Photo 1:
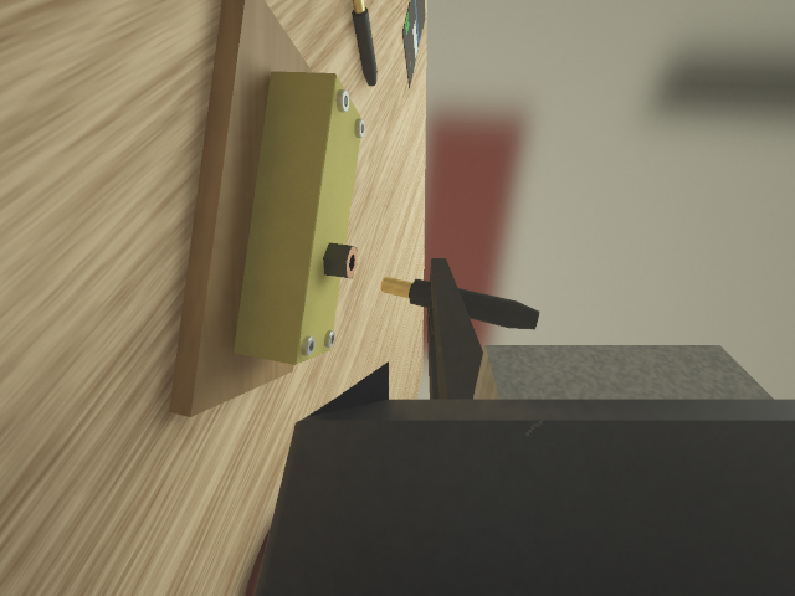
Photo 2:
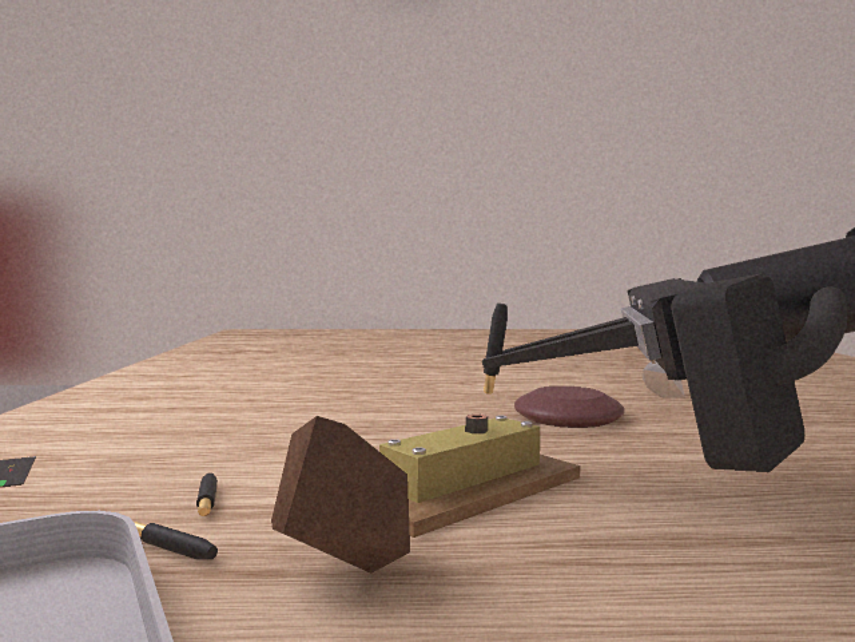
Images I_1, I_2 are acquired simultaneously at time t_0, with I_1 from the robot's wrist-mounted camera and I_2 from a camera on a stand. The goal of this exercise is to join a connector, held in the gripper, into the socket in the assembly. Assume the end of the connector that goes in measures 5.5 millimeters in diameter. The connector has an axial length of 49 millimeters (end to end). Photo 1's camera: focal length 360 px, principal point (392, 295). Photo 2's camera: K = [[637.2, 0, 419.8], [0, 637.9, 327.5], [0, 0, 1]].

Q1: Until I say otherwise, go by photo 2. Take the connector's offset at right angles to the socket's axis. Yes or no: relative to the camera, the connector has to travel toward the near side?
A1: Yes
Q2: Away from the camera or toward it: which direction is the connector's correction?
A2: Toward the camera.
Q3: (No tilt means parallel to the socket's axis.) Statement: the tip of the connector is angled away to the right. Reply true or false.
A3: false
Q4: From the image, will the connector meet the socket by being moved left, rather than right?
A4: Yes
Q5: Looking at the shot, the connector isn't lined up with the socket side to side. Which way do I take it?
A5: Left
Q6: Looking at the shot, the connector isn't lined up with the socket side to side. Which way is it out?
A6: Right
